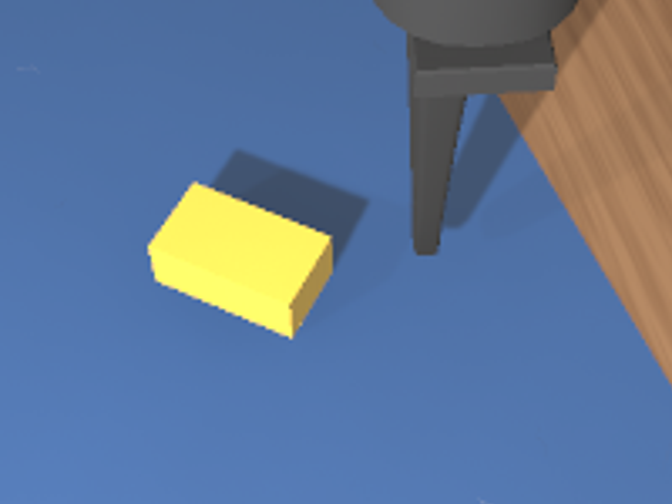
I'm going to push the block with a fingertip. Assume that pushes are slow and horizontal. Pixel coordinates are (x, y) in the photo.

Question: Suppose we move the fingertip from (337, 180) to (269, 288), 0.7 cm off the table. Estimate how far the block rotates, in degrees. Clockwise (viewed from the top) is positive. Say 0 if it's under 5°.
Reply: 45
